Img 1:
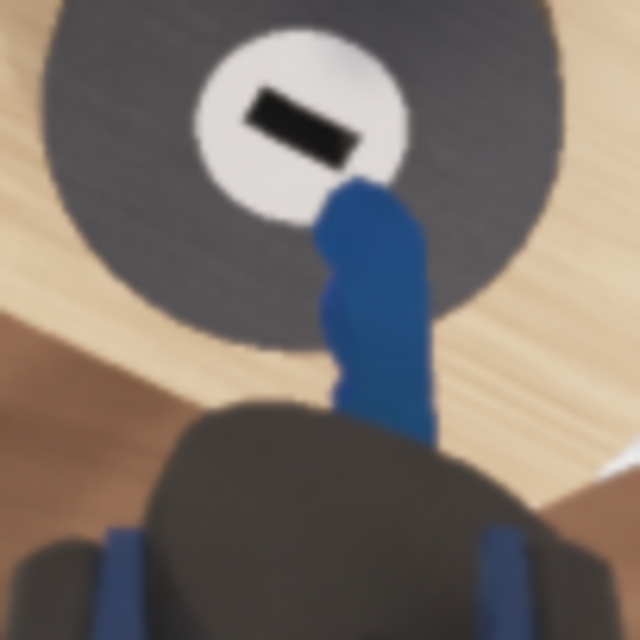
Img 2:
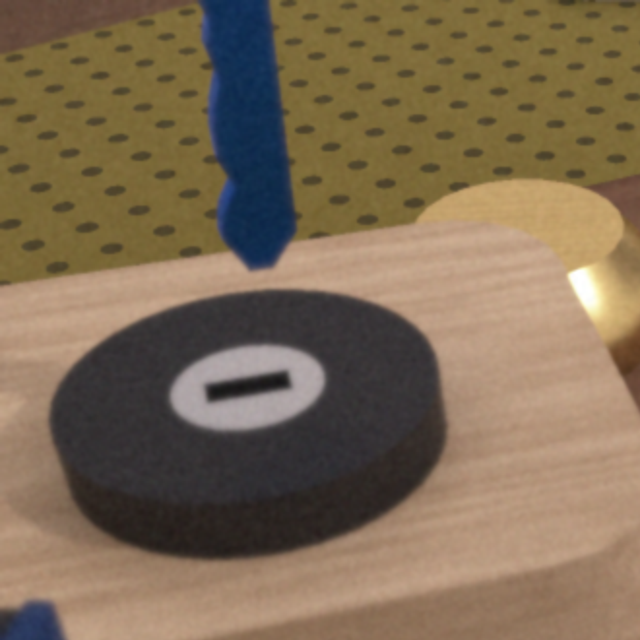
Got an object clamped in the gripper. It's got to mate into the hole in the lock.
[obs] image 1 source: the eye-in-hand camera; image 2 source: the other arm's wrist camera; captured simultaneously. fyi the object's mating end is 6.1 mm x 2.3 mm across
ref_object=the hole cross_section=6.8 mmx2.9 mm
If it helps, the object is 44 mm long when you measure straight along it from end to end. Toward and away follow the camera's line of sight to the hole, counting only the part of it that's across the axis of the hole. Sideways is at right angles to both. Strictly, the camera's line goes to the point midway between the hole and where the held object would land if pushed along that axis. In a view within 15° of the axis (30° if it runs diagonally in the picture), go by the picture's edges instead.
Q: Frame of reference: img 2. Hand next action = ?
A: Swing the object's tail end 4 degrees left and 2 degrees away from the camera, pivoting on its leading end. Roll it 5 degrees clockwise, as seen from its tail end. Shift the object 2.9 mm left and 2.4 mm towards the camera. Then guide it straight in.
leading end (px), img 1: (362, 196)
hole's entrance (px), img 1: (301, 129)
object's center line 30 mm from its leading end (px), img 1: (373, 548)
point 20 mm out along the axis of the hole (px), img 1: (285, 300)
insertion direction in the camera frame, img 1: [0.04, -0.57, 0.82]
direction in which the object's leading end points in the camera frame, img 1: [0.00, -0.63, 0.78]
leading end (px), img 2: (258, 262)
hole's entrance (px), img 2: (248, 386)
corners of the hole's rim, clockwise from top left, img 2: (203, 384), (288, 370), (293, 389), (207, 404)
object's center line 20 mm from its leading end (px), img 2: (223, 15)
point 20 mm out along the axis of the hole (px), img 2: (194, 160)
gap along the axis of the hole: 9.7 mm
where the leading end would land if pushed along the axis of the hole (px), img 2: (281, 365)
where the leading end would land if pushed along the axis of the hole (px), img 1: (365, 119)
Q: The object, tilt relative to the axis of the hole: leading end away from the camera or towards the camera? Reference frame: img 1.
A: towards
